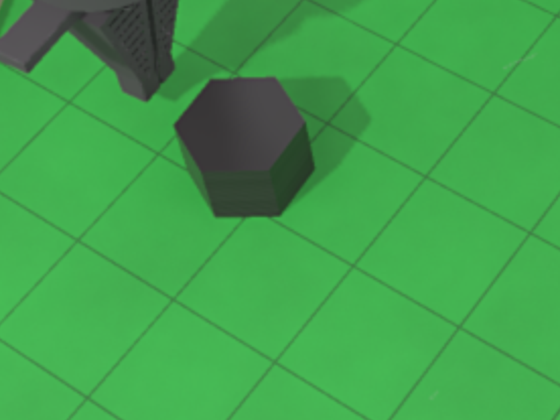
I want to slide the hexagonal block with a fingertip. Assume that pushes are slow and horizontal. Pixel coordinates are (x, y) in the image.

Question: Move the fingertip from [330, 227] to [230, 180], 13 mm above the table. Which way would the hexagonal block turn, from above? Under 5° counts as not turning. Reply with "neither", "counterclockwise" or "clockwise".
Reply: clockwise
